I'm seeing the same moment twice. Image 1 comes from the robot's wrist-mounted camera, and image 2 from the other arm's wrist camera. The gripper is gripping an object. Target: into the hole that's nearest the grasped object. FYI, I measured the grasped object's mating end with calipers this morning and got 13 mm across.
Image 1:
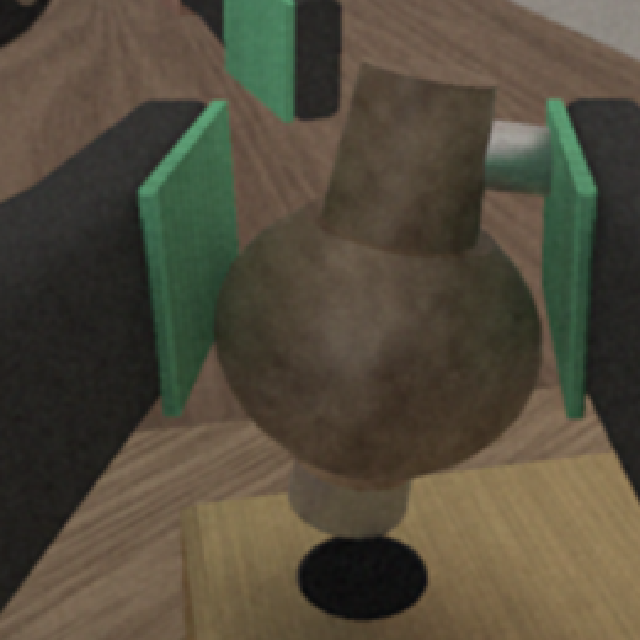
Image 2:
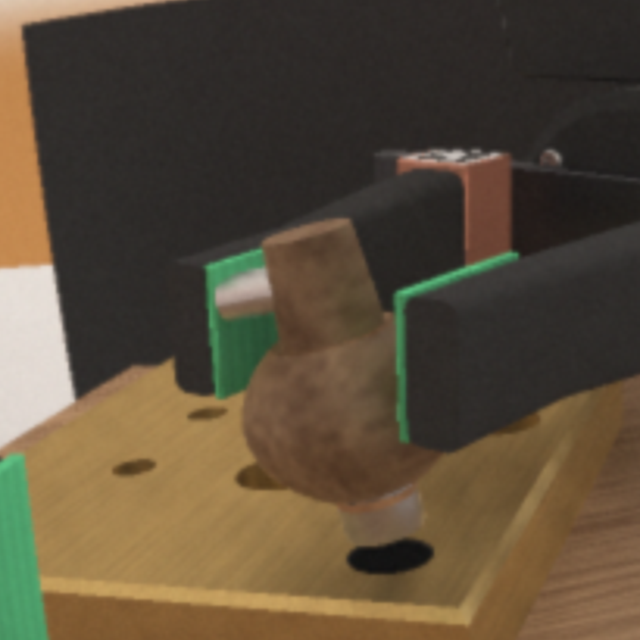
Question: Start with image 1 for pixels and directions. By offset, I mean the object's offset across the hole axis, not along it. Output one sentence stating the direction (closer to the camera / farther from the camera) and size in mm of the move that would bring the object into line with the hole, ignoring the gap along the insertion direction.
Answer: Move it 3.3 mm closer to the camera.
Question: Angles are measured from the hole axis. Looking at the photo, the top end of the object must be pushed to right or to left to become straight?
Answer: left
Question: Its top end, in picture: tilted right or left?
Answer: right
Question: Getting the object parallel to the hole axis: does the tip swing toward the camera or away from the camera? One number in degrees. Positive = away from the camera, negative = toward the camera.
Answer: 5
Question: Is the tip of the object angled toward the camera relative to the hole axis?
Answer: yes
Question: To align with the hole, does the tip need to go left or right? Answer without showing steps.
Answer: right
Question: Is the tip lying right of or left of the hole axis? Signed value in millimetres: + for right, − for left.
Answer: -2.1
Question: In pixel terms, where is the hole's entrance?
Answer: (362,574)
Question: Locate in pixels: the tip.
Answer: (346,505)
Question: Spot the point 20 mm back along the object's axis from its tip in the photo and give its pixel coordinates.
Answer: (378,335)
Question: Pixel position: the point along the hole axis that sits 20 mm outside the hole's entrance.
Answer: (369,412)
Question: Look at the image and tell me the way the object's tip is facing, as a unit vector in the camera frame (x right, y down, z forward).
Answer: [-0.19, 0.94, 0.27]
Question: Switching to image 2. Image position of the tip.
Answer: (386,528)
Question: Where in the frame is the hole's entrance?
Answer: (390,555)
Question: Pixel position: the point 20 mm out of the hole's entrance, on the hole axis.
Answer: (379,437)
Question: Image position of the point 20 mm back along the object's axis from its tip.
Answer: (353,409)
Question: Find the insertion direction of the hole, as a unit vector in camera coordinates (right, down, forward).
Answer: [0.06, 0.90, 0.44]
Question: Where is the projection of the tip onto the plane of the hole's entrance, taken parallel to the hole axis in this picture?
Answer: (389,565)
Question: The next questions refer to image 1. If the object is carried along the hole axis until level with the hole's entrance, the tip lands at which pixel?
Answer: (344,554)
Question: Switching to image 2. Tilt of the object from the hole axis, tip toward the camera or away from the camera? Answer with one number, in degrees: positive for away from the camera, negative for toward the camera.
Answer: -1
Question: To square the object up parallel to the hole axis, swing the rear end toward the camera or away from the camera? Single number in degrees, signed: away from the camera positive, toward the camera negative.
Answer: -1
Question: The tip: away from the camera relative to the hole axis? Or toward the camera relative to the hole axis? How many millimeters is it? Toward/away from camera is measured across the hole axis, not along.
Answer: toward, 3.9 mm
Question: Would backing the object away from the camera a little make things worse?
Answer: No
